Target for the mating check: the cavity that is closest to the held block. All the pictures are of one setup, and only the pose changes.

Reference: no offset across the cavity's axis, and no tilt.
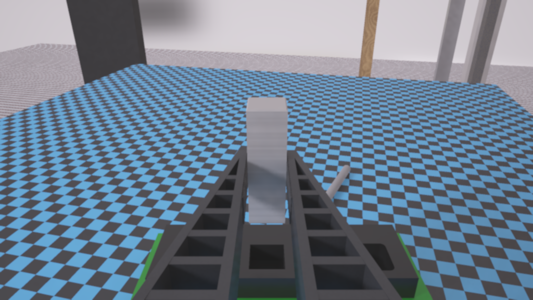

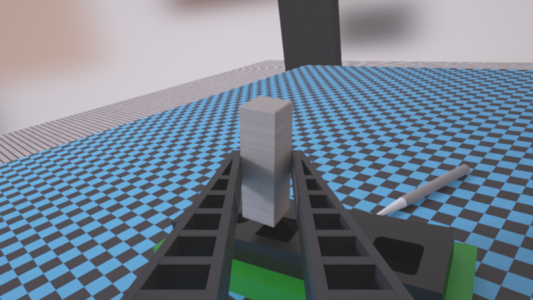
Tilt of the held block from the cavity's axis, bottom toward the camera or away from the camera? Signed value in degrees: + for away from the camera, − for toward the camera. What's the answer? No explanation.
5

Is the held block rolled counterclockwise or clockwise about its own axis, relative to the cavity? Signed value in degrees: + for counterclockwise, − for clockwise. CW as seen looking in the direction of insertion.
2

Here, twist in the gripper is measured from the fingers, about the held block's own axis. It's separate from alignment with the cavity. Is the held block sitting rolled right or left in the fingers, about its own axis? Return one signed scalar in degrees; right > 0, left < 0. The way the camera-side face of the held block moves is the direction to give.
-29

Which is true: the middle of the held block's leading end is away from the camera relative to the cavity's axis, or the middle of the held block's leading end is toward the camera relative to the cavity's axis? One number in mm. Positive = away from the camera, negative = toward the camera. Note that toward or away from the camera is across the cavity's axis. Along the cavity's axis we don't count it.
4

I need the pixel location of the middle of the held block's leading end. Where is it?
[266, 213]

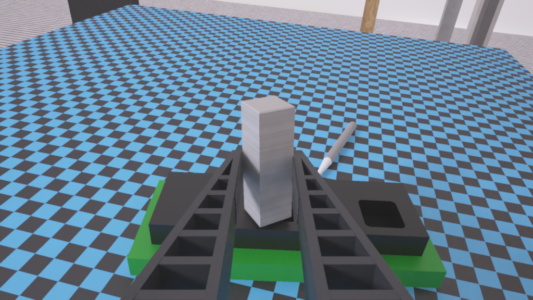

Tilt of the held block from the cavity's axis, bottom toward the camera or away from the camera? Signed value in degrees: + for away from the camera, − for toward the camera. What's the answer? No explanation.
-6

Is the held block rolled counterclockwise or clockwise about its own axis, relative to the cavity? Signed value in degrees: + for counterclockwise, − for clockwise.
29

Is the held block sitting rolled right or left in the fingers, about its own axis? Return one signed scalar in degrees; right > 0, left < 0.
29

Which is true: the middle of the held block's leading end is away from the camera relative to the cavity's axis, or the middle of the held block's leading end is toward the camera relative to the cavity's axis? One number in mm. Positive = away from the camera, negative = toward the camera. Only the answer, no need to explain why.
-6

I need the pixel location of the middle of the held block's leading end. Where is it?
[267, 213]

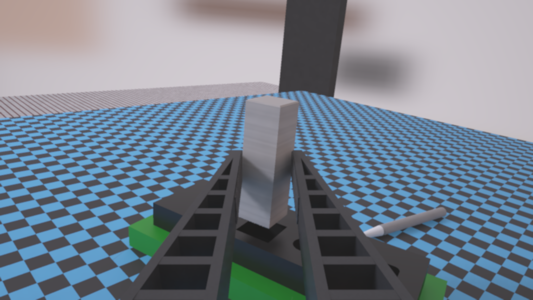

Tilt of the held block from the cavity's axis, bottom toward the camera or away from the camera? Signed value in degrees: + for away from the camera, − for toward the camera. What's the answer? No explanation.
0

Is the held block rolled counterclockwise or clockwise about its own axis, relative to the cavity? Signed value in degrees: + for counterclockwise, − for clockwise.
0

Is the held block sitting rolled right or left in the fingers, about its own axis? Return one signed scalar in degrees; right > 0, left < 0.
-32

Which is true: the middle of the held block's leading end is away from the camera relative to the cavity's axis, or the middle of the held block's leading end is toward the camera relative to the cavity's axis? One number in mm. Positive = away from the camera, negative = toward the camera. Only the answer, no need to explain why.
-1

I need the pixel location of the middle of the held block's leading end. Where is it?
[263, 216]
